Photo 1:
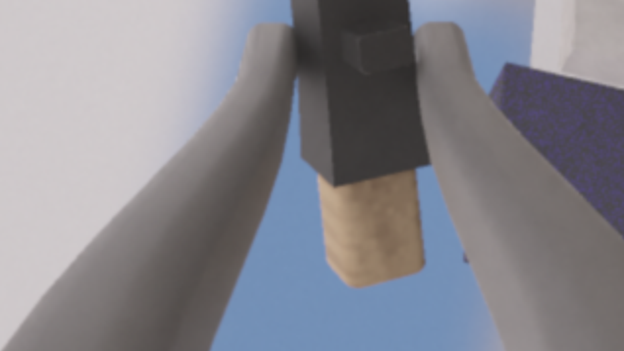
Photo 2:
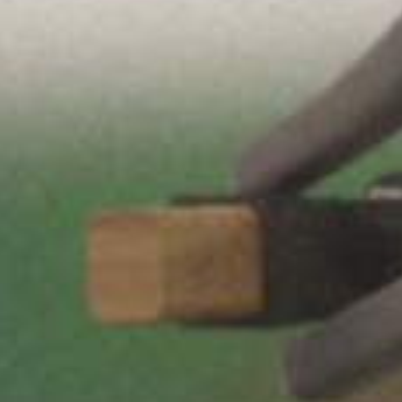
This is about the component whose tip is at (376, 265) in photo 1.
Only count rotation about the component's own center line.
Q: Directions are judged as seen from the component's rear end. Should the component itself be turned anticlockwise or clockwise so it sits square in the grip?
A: clockwise

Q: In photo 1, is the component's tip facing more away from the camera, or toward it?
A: away

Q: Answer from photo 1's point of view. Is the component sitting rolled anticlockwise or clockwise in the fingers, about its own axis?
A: anticlockwise

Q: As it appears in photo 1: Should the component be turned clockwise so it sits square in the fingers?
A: yes
